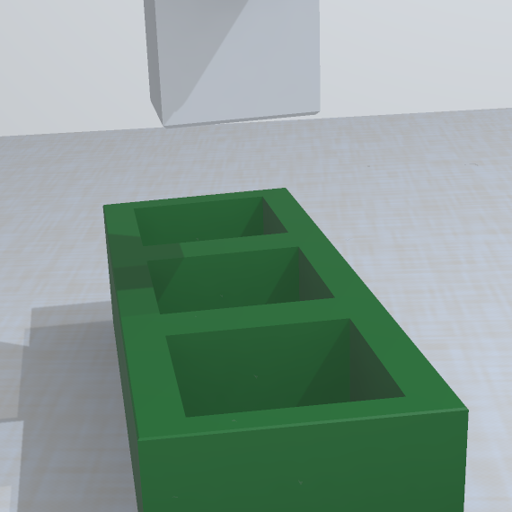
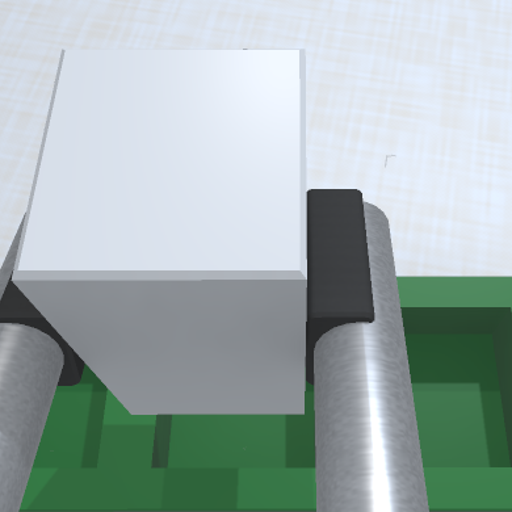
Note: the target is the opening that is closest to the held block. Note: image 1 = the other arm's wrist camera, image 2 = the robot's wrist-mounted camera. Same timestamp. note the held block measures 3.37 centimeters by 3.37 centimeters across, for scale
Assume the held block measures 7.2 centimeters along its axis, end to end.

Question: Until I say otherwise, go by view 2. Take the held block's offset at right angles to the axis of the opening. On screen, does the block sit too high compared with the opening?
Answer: Yes
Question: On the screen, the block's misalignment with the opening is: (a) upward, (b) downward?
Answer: (a) upward
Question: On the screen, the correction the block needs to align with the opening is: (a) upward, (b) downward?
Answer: (b) downward
